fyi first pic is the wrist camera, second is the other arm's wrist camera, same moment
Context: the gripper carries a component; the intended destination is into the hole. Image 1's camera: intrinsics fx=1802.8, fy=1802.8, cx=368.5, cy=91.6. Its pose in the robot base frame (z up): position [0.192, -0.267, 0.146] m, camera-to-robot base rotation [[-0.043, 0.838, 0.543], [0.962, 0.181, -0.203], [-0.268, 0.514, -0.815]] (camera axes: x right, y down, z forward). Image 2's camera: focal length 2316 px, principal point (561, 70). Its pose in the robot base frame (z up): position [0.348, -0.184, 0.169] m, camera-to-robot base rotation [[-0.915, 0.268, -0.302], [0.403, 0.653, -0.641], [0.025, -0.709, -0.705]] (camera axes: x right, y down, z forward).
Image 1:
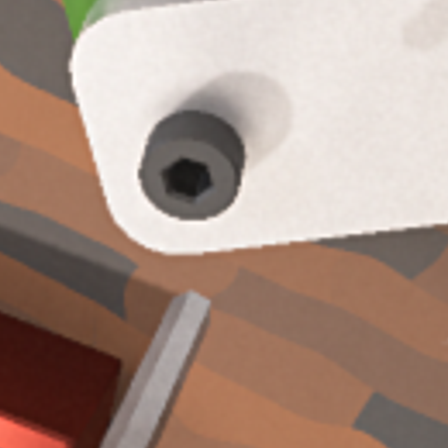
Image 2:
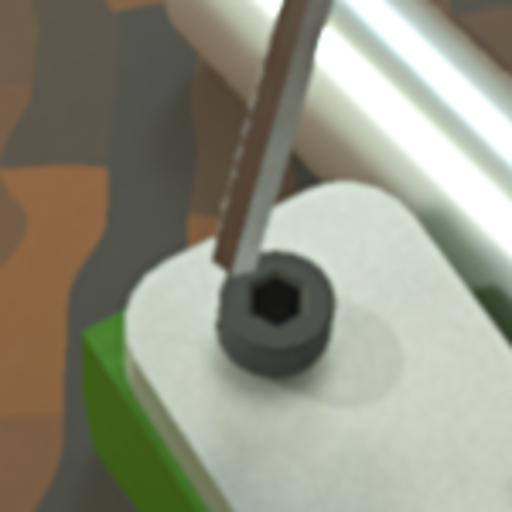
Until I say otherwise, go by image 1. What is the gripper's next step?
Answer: Tilt the component's tail end 6° to the right and 8° away from the viewer, pivoting on its tip. Turn it 10° anticlockwise, as seen from its tail end. Move the component 3.5 mm to the left and 5.5 mm toward the viewer. Then slide it straight in.
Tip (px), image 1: (192, 308)
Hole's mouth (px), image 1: (188, 180)
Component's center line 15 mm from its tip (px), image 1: (160, 379)
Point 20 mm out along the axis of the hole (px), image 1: (163, 286)
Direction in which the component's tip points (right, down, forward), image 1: [0.12, -0.35, 0.93]
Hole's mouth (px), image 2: (277, 298)
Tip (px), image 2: (234, 257)
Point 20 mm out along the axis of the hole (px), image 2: (291, 193)
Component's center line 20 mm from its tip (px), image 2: (273, 117)
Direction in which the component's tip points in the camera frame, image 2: [-0.27, 0.65, 0.71]
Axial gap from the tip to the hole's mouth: 15.5 mm
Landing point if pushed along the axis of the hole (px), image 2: (226, 336)
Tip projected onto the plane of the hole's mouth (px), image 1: (210, 226)

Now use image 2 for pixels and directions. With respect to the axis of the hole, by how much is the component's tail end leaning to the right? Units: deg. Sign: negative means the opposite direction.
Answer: 6

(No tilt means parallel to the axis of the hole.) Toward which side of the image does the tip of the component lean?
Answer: Left
